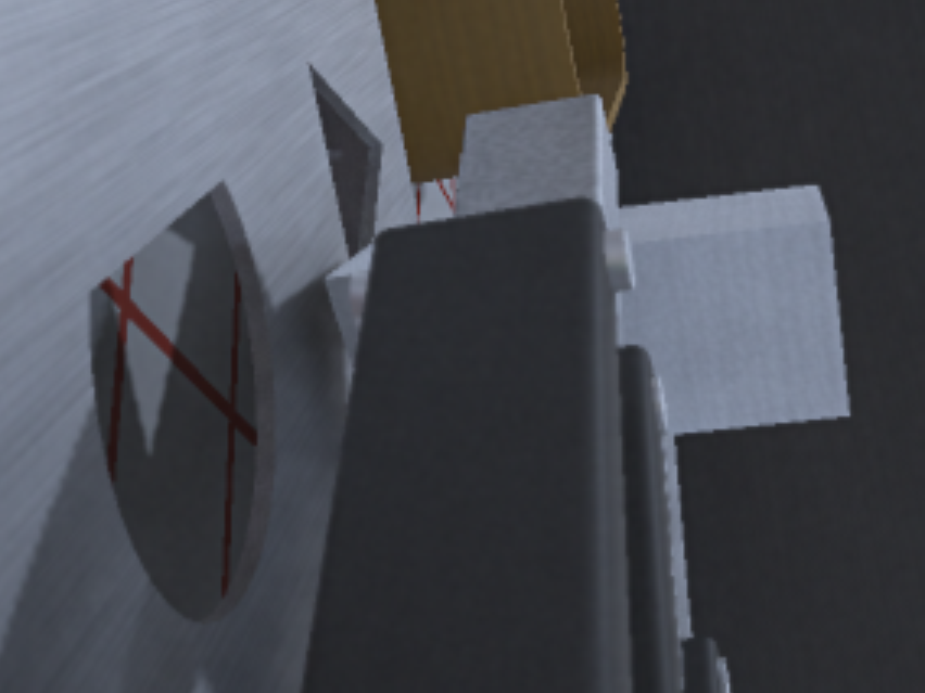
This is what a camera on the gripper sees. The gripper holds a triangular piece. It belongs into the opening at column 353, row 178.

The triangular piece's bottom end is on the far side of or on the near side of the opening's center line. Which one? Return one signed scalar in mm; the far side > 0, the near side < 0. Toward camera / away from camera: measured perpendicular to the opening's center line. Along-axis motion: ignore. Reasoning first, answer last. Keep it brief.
Tip at (365, 325), opening at (353, 178)
Gap along the axis ≈ 3.9 mm
Pushed straight in, it lands at (328, 331)
Its miss has a component of 45.8 px to the near side
Scale that way ≈ 2.39 px/mm
Offset = 45.8 / 2.39 = 19.2 mm
Answer: -19.2
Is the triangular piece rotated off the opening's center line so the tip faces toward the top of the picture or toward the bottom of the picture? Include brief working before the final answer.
Tip at (365, 325)
30 mm back along its center line: (655, 292)
If it were straight, that would be at (653, 279)
The difference has a component of 13.3 px toward the bottom of the picture
At about 9.98 px/mm, that's 13.3 / 9.98 = 1.3 mm
Its tail end leans asin(1.3 / 30) = 2° that way, so its tip points toward the top of the picture
Answer: Up
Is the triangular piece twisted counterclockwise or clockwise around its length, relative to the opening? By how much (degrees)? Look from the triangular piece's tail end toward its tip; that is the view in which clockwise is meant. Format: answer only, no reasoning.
Counterclockwise, 23 degrees
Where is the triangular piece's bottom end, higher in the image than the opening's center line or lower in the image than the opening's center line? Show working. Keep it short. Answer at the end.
Tip at (365, 325), opening at (353, 178)
Gap along the axis ≈ 3.9 mm
Pushed straight in, it lands at (328, 331)
Its miss has a component of 145.8 px toward the bottom of the picture
Scale that way ≈ 9.22 px/mm
Offset = 145.8 / 9.22 = 15.8 mm
Answer: Lower
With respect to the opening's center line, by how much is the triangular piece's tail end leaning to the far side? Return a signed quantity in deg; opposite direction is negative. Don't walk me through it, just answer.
0
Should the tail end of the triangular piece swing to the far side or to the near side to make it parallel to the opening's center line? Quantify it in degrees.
0 degrees
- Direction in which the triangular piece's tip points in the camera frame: [-0.99, 0.12, 0.07]
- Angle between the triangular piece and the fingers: 88 degrees
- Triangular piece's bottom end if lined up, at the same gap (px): (386, 173)
